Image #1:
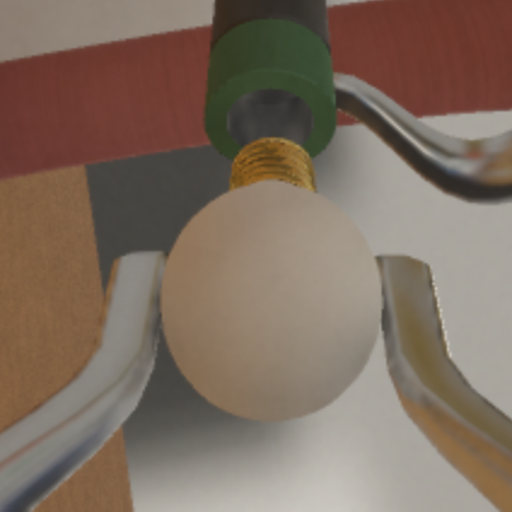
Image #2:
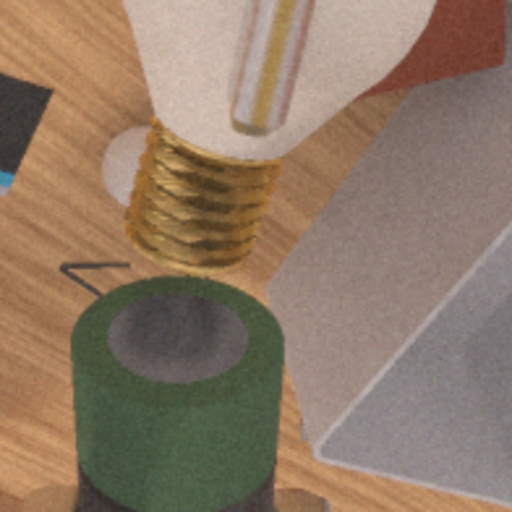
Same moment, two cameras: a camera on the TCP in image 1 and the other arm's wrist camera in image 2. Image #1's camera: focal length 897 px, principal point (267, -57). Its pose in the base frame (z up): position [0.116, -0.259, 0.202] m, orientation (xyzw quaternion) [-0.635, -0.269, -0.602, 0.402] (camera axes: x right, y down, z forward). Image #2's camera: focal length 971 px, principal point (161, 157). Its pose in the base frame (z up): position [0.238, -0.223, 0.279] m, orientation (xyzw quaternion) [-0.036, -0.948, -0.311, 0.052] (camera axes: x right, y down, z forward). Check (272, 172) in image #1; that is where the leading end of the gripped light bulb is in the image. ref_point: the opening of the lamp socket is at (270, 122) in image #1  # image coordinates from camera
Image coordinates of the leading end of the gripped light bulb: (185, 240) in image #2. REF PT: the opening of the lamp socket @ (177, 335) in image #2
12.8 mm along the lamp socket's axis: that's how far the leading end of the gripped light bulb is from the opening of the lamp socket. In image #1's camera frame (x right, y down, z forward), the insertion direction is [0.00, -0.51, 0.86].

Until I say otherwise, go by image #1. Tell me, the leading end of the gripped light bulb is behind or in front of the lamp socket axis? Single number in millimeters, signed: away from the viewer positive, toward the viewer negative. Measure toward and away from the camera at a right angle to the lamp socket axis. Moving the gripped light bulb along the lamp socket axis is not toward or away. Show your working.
Image #1: leading end at (272, 172), lamp socket at (270, 122)
Image #2: leading end at (185, 240), lamp socket at (177, 335)
Let g be the gap along the axis, d the offset away from image #1's camera, and s the offset to the right in image #1
s ≈ 0.4 mm
In image #1 it looks 8.0 mm out along the axis: 0.67 g + 0.74 d = 8.0
In image #2 it looks 0.7 mm across the axis (right is positive): -1.0 d + 0.01 s = 0.7
Solving: g = 12.7 mm, d = -0.7 mm
Final answer: -0.7
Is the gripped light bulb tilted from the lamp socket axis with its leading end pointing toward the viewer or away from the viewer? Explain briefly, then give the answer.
If it were straight, the gripped light bulb would be seen about 45° from end-on
It's seen about 30° from end-on
Its rear end leans 45 - 30 = 15° toward the viewer, so its leading end points away from the viewer
Final answer: Away
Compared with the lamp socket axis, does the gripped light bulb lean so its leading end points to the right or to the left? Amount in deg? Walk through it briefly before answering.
Leading end at (272, 172)
30 mm back along its center line: (271, 291)
If it were straight, that would be at (273, 334)
The difference has a component of 2.0 px to the left
At about 7.47 px/mm, that's 2.0 / 7.47 = 0.3 mm
Its rear end leans asin(0.3 / 30) = 1° that way, so its leading end points to the right
Final answer: Right, 1°
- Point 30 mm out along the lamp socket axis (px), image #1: (270, 260)
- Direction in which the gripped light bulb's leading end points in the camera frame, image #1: [0.01, -0.28, 0.96]
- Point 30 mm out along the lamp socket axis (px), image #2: (180, 87)
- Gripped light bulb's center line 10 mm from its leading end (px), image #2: (212, 157)
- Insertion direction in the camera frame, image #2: [0.00, 0.88, 0.47]
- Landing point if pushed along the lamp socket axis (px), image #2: (183, 337)
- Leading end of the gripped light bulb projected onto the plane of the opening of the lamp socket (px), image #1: (272, 119)
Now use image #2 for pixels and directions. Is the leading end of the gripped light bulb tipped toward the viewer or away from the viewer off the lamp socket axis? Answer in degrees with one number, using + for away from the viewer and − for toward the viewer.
-1
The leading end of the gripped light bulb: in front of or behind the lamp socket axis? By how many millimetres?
In front, 0.4 mm
